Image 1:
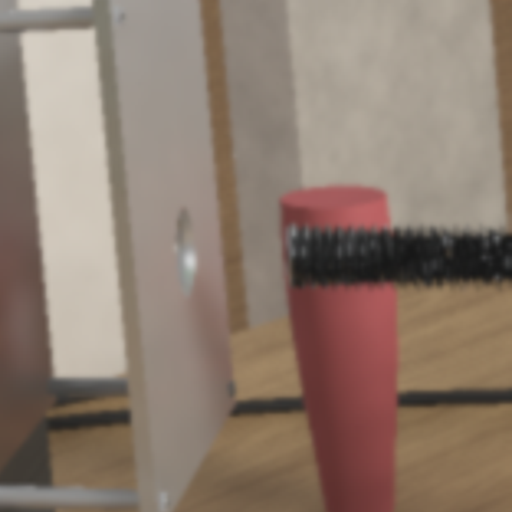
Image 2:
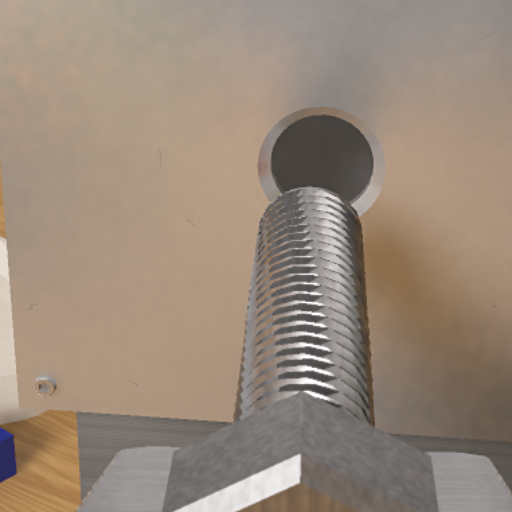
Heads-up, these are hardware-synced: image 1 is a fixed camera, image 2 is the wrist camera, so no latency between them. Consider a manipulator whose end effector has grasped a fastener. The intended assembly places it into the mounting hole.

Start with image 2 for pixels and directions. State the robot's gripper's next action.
Swing the fastener's rear end 3° to the left, pivoting on its tip. Move the fastener 1.5 mm toward the viewer. Then push it straight in.
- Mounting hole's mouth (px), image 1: [185, 251]
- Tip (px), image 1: [290, 256]
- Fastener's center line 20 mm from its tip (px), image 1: [379, 257]
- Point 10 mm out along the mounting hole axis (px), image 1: [228, 251]
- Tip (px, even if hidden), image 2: [309, 233]
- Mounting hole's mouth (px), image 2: [321, 168]
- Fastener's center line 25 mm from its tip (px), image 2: [307, 313]
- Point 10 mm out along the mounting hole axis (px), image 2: [318, 190]
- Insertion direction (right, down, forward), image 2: [0.08, -0.42, 0.90]
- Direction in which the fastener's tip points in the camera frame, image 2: [0.04, -0.44, 0.90]
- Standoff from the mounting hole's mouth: 24.3 mm
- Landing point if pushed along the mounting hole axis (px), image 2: [318, 176]
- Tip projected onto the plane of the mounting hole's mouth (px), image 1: [185, 257]
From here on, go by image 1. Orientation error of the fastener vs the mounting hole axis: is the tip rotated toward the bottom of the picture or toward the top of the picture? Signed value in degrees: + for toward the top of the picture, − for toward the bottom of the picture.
+1
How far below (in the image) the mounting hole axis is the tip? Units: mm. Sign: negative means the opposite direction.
+1.5
